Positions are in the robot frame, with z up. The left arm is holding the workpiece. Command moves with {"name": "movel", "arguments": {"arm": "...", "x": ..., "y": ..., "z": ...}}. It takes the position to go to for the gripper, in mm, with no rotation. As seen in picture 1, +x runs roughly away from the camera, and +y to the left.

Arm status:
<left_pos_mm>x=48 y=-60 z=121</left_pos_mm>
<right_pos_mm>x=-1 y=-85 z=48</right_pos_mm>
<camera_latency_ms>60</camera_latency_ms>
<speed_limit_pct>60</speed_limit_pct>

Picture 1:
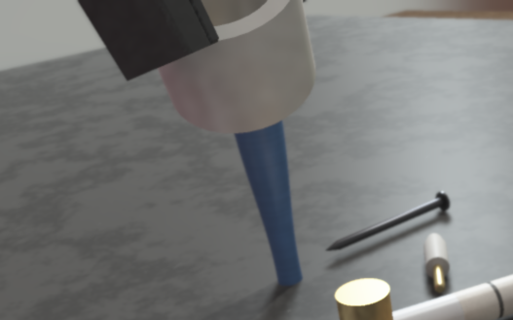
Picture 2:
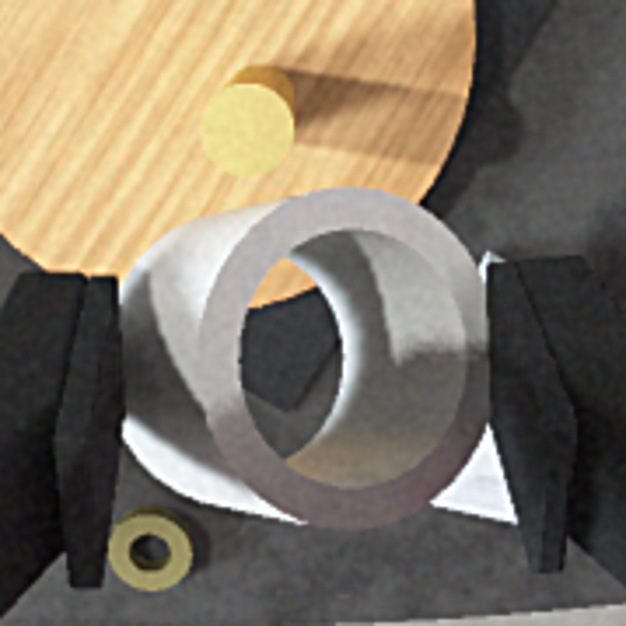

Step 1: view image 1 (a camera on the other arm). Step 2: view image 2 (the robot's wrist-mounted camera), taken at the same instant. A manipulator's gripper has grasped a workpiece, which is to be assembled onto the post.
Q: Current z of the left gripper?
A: 121
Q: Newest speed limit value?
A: 60%
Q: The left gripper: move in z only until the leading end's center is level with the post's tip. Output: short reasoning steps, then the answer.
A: Now at x=48 y=-60 z=121
Move by x=0 y=0 z=-46
x: 48 + 0 = 48
y: -60 + 0 = -60
z: 121 - 46 = 75
Answer: {"name": "movel", "arguments": {"arm": "left", "x": 48, "y": -60, "z": 75}}
